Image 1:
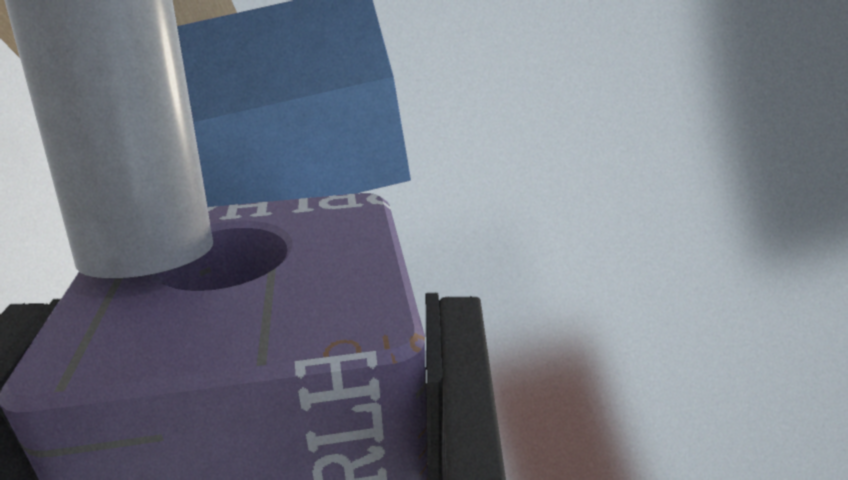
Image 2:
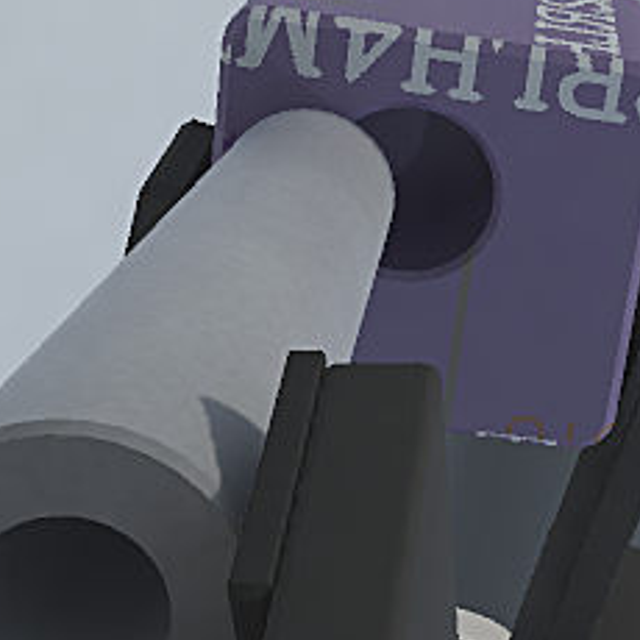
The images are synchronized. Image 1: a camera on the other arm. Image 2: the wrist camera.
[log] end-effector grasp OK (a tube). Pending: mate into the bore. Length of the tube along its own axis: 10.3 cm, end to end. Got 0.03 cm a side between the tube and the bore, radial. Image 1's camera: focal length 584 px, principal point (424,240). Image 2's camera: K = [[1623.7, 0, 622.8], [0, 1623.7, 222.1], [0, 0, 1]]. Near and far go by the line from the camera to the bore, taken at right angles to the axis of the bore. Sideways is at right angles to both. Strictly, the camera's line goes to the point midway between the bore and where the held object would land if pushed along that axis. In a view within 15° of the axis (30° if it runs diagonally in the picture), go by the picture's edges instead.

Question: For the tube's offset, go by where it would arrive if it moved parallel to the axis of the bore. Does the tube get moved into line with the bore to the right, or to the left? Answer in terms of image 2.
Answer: right

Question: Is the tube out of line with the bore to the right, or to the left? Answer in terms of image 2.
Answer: left

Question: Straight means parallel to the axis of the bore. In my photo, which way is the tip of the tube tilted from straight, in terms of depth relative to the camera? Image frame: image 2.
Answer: Away from the camera
